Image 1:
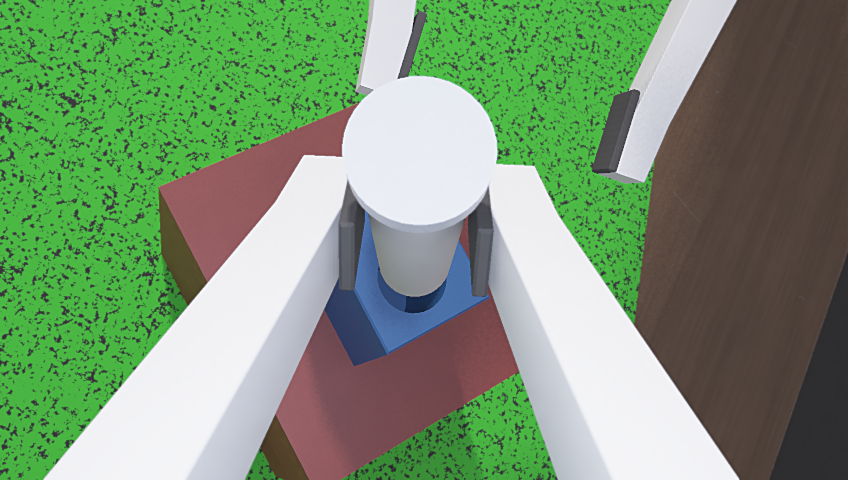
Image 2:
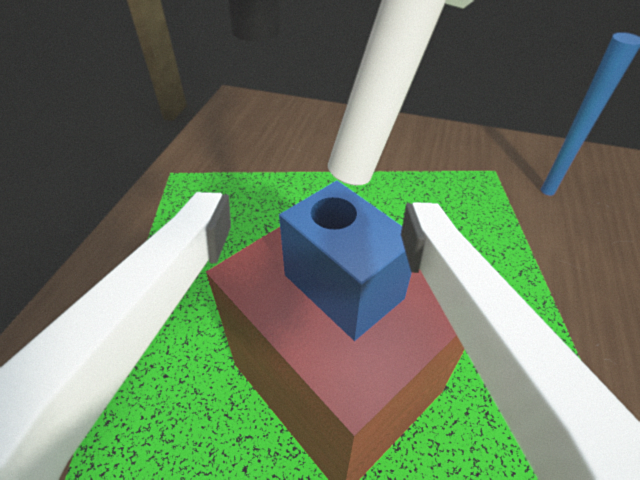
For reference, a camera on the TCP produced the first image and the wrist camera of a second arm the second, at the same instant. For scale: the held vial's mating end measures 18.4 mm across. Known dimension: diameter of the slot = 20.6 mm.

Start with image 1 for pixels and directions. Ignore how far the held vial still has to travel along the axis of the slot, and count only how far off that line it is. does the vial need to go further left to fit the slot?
no
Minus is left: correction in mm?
6 mm
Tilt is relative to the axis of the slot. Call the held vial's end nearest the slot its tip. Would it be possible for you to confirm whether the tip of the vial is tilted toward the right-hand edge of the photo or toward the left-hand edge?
It is tilted toward the right-hand edge.
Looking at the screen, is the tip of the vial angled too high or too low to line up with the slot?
Too high
